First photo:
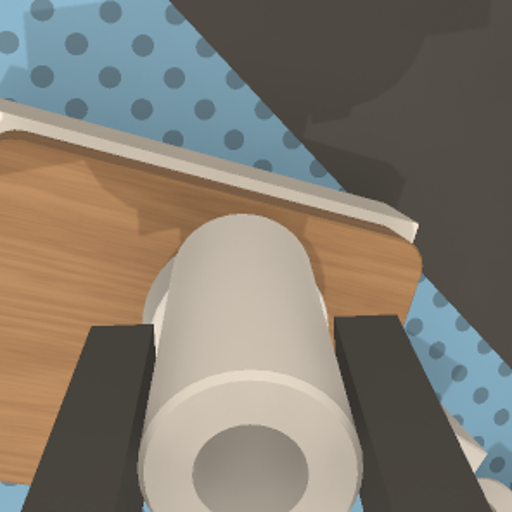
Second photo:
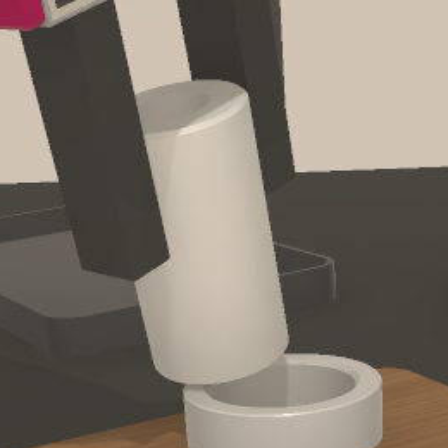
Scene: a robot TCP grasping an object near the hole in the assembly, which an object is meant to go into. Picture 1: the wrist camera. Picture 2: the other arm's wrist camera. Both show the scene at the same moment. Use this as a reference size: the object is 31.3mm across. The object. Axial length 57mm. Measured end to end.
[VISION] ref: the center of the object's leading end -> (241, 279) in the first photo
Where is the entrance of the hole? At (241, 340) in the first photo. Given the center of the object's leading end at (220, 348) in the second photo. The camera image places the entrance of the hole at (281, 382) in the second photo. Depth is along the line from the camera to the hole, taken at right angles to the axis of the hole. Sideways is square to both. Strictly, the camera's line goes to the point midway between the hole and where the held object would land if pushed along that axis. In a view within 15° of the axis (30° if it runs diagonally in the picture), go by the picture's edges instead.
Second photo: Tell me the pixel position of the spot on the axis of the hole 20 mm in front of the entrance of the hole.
(276, 293)
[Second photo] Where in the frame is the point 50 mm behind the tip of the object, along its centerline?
(177, 137)
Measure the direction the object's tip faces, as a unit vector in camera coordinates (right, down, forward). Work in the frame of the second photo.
[0.19, 0.80, 0.57]
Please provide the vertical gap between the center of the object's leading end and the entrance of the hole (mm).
5.4 mm
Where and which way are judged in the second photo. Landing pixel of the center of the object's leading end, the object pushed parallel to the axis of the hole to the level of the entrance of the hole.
(222, 371)
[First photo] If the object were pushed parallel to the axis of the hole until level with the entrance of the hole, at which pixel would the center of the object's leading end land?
(236, 270)
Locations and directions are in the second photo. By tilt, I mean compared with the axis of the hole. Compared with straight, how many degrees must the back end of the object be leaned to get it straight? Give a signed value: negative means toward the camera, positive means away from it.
+12°
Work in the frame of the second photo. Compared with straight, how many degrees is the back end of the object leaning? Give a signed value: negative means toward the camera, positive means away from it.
-12°
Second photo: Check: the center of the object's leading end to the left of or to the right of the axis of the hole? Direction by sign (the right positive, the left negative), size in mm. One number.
-13.1
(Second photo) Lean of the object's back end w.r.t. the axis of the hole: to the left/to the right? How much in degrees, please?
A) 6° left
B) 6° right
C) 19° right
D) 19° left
A
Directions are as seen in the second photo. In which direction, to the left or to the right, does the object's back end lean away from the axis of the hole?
left
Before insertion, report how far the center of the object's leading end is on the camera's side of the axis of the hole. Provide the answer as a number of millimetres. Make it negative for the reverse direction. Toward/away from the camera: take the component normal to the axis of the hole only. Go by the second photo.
-11.3
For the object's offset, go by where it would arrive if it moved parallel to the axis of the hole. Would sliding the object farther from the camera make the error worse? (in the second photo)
Yes
